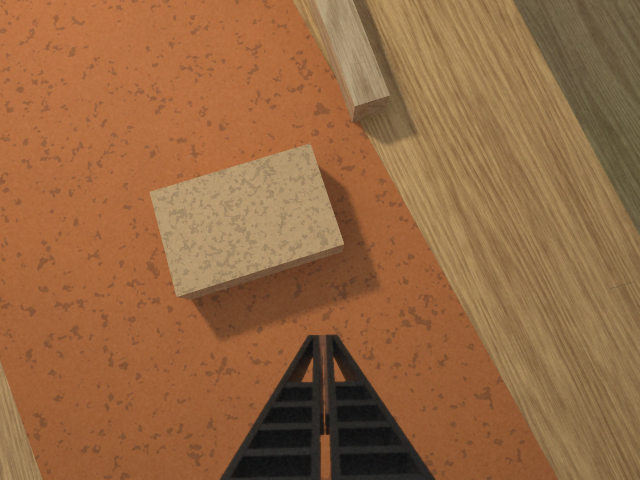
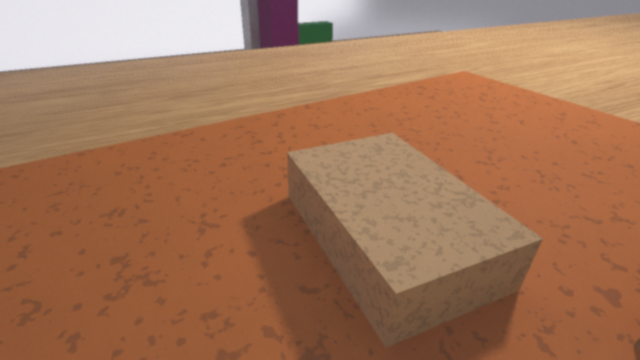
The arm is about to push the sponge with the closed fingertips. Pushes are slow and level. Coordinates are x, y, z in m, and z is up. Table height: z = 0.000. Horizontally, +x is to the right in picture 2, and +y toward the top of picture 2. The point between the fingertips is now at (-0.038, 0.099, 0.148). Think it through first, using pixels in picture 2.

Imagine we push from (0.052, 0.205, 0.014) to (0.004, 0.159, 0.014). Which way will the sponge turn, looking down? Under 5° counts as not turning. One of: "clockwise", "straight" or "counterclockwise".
Center of mass: (389, 213)
Path: (429, 152) to (353, 196)
Looking along the push, its line passes 0.019 m right of the center of mass.
Pushing on the right turns it counterclockwise.
Answer: counterclockwise
